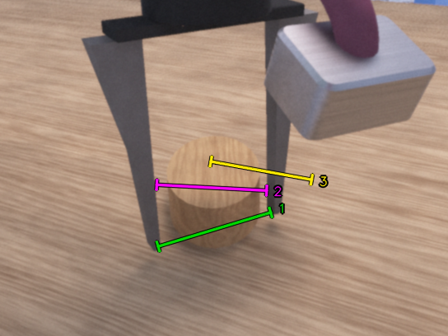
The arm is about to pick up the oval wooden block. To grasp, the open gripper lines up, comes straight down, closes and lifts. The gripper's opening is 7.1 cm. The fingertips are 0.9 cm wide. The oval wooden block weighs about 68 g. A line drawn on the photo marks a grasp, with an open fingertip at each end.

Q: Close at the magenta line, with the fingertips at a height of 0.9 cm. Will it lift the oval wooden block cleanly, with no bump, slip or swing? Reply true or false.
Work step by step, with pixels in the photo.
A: Open fingertips: [156, 184] and [266, 190]
Way in: clear.
The fingers overlap it by 1.7 cm from their tips.
Width at the pads: 5.7 cm
Once gripped, the pads press on it head-on.
Weight: about 68 g
Center of mass: [214, 186], 0.5 cm horizontally from the middle of where it's gripped
The pads can hold that.
Answer: true
